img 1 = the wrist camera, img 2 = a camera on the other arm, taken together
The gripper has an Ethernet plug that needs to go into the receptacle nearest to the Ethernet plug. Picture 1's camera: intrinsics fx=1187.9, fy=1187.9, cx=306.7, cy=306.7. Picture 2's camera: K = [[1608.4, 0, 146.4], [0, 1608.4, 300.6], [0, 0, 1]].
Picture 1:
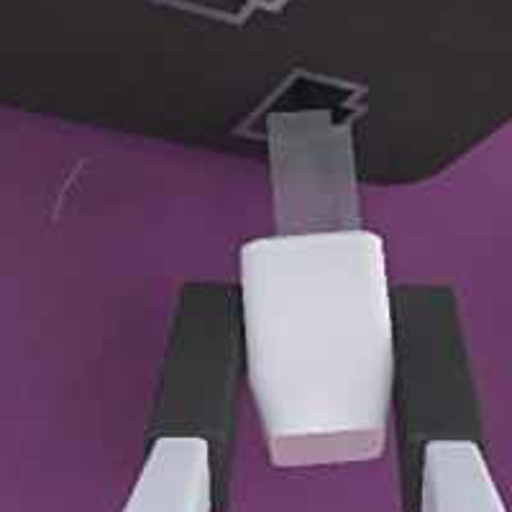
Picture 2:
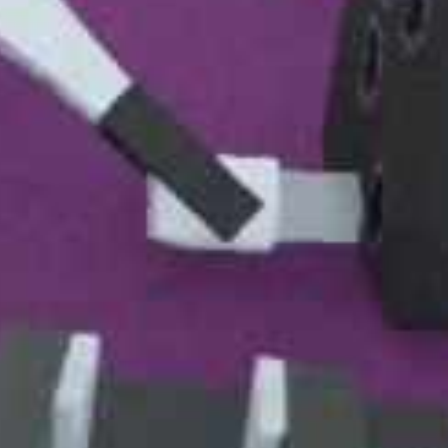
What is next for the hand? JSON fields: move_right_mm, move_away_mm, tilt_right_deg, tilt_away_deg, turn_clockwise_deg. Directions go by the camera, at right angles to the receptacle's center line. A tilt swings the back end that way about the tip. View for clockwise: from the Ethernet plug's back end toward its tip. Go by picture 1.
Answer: {"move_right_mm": 0.2, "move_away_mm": 0.0, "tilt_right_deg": 0, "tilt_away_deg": 0, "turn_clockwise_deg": 32}
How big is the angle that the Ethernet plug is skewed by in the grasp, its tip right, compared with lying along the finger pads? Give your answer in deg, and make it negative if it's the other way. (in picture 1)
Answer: -6
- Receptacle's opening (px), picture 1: [299, 110]
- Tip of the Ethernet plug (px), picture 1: [299, 138]
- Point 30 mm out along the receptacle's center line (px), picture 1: [322, 367]
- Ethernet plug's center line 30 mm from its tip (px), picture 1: [322, 400]
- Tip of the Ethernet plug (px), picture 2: [354, 208]
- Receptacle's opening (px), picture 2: [374, 209]
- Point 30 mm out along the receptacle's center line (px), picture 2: [201, 203]
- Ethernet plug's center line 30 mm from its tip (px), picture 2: [181, 202]
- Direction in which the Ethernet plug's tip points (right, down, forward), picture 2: [0.99, 0.02, 0.13]
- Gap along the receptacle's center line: 3.4 mm
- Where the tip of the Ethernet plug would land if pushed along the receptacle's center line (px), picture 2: [374, 209]
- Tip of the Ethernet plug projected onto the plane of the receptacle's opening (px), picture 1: [296, 111]
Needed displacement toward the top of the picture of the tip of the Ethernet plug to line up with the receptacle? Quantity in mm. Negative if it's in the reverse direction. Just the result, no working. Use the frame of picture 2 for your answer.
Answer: 0.0
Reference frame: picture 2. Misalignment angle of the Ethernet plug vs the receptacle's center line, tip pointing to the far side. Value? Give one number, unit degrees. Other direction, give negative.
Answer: 0
